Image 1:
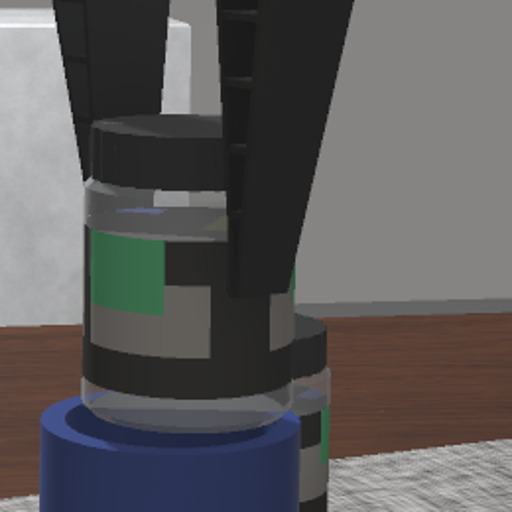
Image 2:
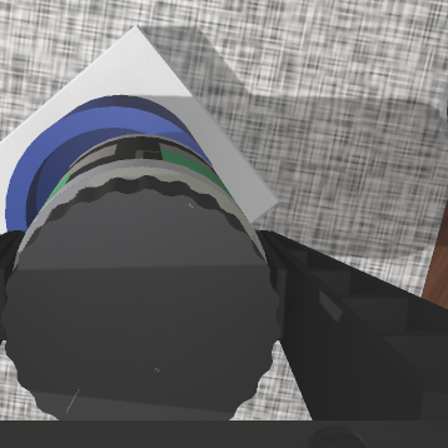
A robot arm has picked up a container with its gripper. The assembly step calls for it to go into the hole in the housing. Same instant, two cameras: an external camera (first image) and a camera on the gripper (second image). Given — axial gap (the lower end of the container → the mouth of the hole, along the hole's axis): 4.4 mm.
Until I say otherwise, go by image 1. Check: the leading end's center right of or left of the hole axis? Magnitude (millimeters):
right, 4 mm
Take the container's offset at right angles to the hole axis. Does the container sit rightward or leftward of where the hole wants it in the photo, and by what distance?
Rightward, 4 mm
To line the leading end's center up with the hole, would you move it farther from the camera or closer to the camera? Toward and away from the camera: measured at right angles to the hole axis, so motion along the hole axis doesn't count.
farther
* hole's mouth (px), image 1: (170, 419)
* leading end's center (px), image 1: (186, 407)
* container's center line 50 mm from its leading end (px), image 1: (190, 197)
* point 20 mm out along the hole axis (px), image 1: (171, 336)
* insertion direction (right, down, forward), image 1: [-0.01, 1.00, 0.08]
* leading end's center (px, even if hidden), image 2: (140, 222)
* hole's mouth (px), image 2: (114, 216)
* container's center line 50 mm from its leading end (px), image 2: (140, 288)
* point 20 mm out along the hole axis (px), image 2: (111, 236)
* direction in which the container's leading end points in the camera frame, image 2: [0.00, -0.21, 0.98]
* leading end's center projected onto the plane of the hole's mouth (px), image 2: (140, 218)
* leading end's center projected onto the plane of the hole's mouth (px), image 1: (186, 426)
